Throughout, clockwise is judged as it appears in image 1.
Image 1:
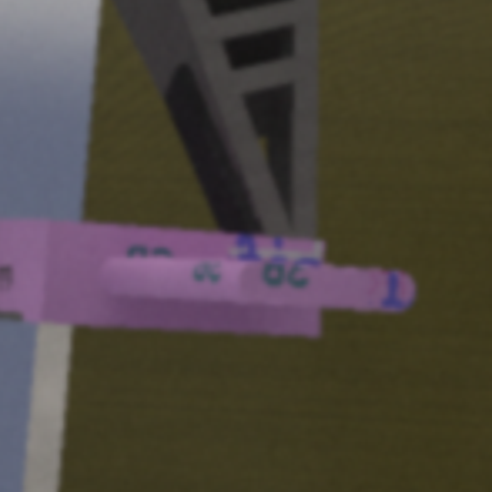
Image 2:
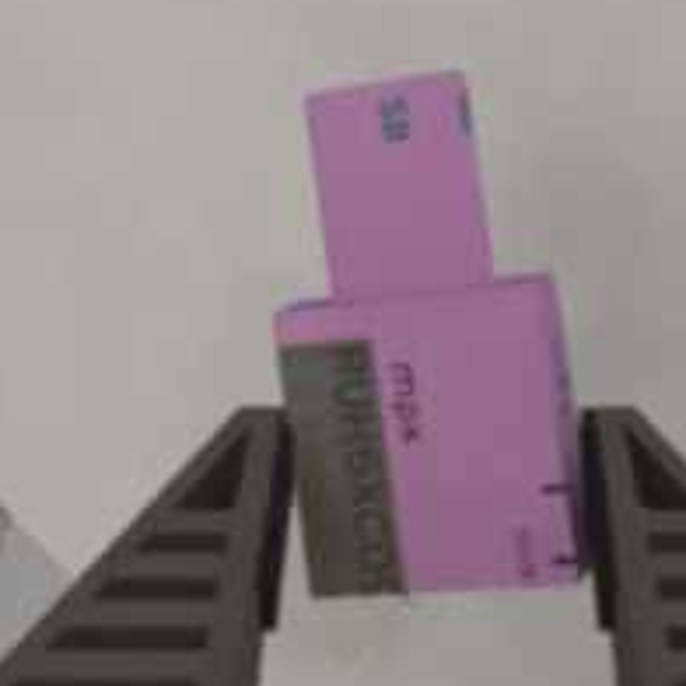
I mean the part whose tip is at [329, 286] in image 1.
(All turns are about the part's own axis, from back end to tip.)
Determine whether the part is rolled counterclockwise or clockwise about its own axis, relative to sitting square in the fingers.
Clockwise
